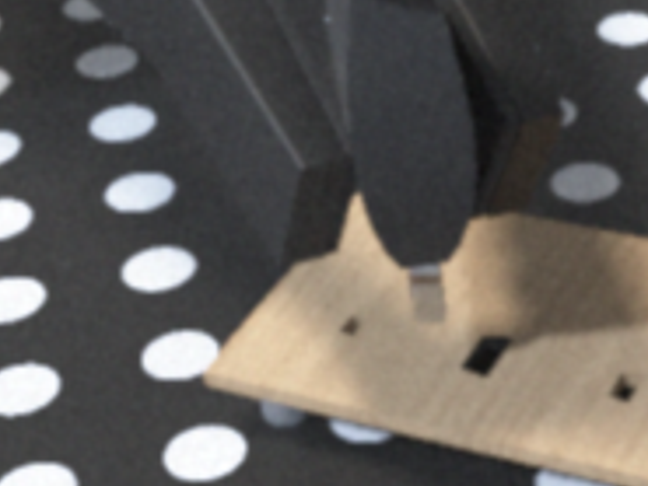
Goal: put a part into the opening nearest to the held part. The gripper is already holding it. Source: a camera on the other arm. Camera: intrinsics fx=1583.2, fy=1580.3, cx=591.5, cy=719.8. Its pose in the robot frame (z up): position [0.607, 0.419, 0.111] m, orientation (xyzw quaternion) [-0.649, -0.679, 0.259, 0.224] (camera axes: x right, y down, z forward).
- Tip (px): (427, 302)
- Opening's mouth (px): (486, 354)
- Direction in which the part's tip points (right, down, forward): [0.01, 0.55, 0.84]
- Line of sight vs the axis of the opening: 53 deg
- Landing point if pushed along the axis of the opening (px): (435, 361)
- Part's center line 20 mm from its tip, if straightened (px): (403, 119)
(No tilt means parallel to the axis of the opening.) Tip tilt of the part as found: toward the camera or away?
As found, the tip is tilted 7° away from the camera.
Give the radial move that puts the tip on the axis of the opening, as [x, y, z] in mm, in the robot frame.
[-1.3, 5.3, 0.0]
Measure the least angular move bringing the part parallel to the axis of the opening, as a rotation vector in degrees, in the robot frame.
[1, -7, 0]
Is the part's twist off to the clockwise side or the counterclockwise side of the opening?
counterclockwise
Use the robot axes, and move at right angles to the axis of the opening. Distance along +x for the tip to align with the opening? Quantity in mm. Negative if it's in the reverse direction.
-1.3
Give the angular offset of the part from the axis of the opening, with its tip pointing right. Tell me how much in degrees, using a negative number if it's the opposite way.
0
